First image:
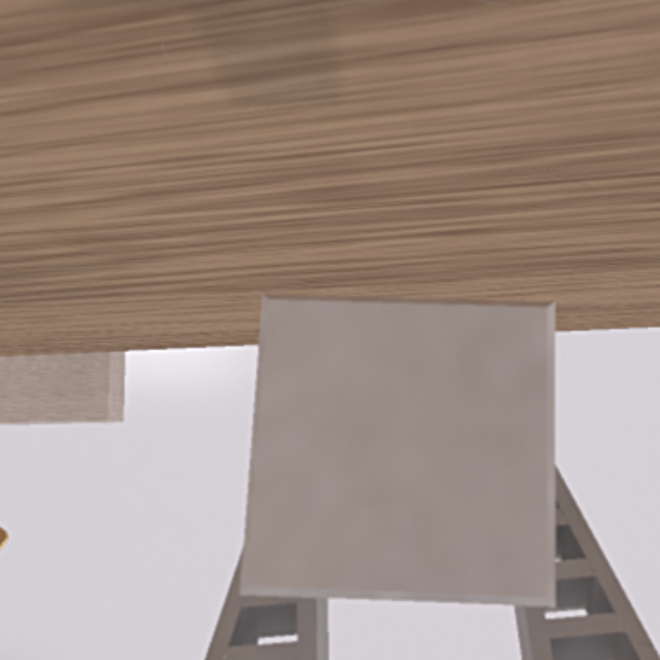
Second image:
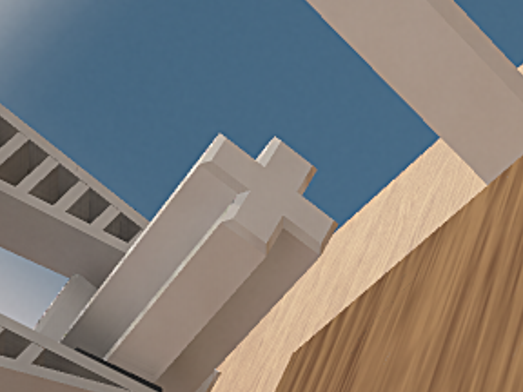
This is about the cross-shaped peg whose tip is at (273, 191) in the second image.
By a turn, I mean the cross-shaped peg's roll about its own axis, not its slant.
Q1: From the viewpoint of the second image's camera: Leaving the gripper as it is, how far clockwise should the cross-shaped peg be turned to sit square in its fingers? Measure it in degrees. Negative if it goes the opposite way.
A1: +7

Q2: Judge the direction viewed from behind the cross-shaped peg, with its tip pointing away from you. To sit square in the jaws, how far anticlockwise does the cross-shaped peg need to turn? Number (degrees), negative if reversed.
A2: +7

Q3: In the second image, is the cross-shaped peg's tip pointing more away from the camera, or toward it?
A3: Toward

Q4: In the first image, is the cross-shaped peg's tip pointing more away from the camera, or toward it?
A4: Away
